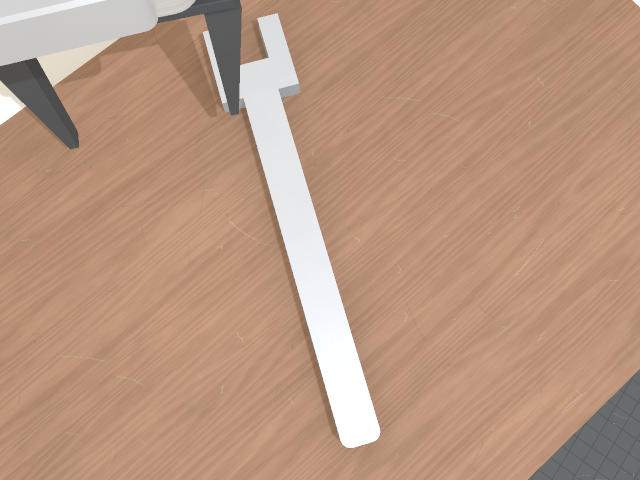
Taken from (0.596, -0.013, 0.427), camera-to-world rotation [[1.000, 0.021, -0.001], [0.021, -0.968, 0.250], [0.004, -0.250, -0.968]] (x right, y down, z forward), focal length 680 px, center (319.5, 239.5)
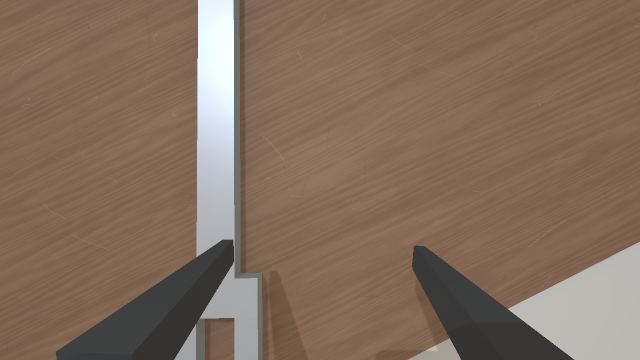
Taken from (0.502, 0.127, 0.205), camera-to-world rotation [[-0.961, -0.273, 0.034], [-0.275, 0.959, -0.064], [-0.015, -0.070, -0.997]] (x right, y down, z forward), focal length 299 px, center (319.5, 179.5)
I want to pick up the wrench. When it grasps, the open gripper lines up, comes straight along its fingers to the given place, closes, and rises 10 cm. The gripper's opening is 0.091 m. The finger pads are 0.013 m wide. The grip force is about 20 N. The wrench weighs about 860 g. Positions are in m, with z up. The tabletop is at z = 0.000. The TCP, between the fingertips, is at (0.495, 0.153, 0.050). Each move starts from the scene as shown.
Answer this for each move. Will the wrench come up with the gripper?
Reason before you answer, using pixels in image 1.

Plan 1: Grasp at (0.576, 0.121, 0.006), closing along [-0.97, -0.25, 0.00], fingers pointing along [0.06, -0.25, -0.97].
Open fingertips: (222, 215) and (359, 185)
Their height above the table: 0.006 m
Way in: clear.
The fingers overlap it by 0.010 m from their tips.
Width at the pads: 0.024 m
Once gripped, the pads press on it head-on.
Weight: about 860 g
Center of mass: (291, 200)
The pads can hold that.
Answer: Yes

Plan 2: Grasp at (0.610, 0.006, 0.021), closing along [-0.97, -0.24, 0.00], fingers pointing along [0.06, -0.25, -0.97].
Open fingertips: (266, 399) and (418, 364)
Their height above the table: 0.021 m
Way in: clear.
Between the pads: nothing. They close 0.006 m short of it.
Answer: No
